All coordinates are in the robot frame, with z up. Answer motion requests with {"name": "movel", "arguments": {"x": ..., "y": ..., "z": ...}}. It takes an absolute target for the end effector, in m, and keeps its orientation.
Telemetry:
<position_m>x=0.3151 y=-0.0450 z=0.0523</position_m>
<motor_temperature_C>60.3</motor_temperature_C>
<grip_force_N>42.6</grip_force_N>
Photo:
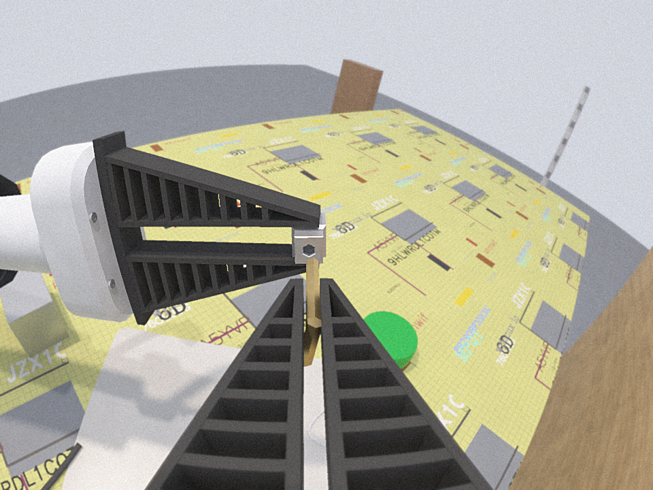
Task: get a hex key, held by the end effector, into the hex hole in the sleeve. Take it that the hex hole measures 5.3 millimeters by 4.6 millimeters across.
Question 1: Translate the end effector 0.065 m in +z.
{"name": "movel", "arguments": {"x": 0.3151, "y": -0.0450, "z": 0.1173}}
